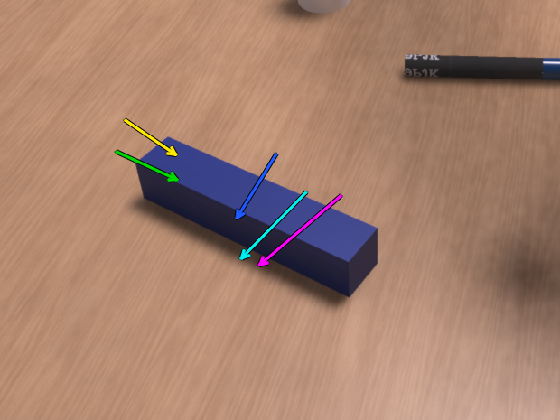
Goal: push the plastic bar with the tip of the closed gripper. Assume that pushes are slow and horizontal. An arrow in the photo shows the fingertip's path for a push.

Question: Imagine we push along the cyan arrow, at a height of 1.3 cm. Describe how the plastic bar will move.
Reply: It slides, and turns clockwise by about 35° (seen from above).
